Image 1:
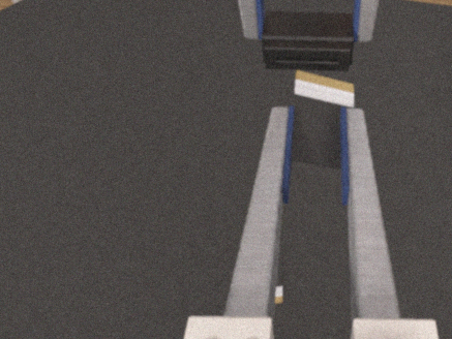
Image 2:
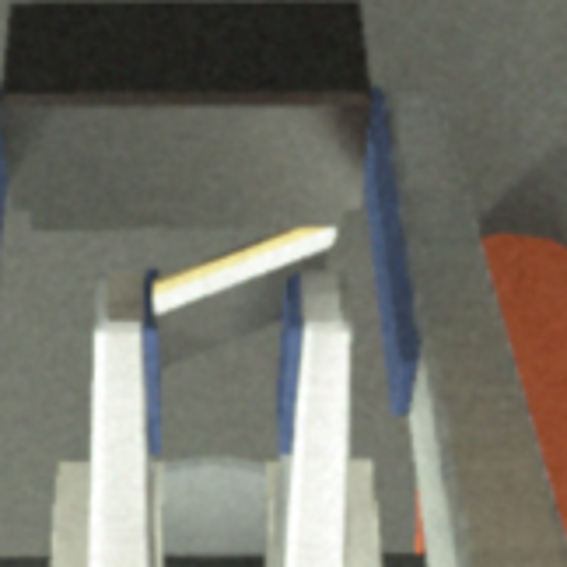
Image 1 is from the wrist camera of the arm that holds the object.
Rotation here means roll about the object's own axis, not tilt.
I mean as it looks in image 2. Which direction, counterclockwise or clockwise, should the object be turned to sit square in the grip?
clockwise
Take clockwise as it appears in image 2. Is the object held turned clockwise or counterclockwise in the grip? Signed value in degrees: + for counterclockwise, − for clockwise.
+21.6
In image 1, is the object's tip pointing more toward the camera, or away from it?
away
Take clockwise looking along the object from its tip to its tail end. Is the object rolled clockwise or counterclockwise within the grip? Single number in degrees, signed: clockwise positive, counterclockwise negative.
-21.6
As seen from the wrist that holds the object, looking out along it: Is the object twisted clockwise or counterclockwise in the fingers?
clockwise
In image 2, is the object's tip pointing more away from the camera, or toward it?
toward
